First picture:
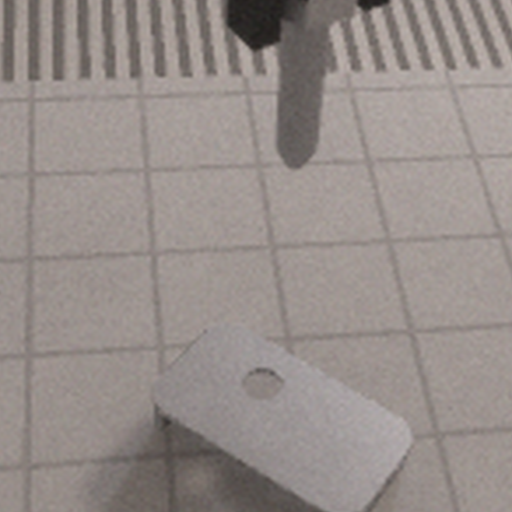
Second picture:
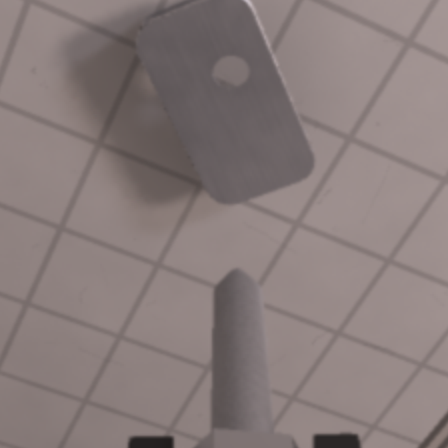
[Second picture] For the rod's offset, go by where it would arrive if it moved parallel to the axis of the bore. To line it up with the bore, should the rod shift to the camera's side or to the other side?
the camera's side
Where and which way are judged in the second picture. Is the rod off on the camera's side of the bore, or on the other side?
the other side
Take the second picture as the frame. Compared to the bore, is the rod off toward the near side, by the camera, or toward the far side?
Toward the far side, 6.7 mm.
